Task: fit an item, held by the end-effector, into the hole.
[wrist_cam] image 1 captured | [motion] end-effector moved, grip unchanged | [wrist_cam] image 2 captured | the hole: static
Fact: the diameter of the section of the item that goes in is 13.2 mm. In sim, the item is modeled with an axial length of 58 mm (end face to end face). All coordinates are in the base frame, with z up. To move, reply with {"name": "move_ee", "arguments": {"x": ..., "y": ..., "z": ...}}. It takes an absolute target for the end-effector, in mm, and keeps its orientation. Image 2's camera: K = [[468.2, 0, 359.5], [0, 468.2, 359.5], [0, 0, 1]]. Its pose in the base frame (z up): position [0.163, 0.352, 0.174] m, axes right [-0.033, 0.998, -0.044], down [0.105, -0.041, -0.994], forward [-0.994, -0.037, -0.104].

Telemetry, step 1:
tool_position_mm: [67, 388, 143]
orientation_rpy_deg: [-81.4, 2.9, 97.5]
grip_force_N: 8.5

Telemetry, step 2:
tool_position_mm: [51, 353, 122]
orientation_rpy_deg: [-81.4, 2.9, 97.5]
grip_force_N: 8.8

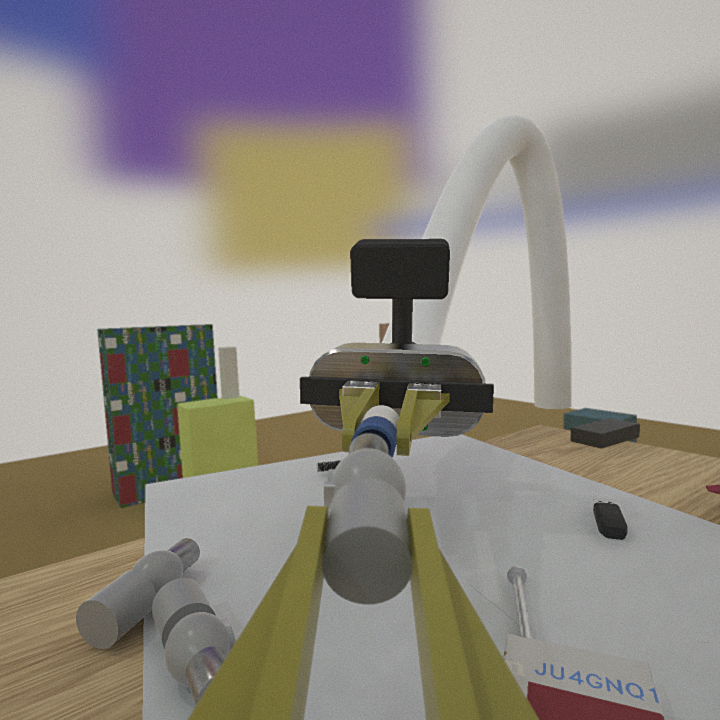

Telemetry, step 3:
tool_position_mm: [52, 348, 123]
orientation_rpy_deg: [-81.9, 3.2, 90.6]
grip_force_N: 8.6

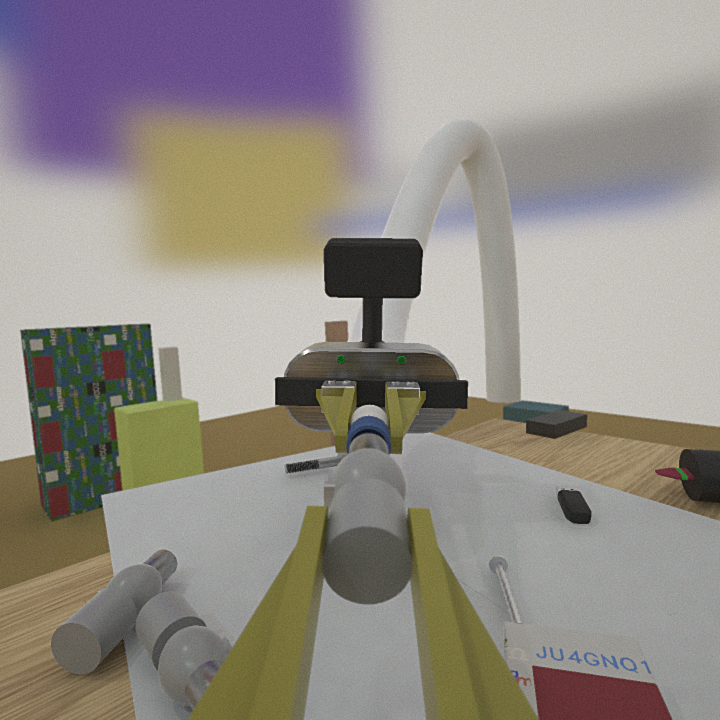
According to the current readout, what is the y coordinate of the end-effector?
348 mm

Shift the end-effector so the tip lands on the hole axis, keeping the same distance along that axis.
{"name": "move_ee", "arguments": {"x": 52, "y": 348, "z": 120}}

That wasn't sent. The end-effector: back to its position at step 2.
{"name": "move_ee", "arguments": {"x": 51, "y": 353, "z": 122}}
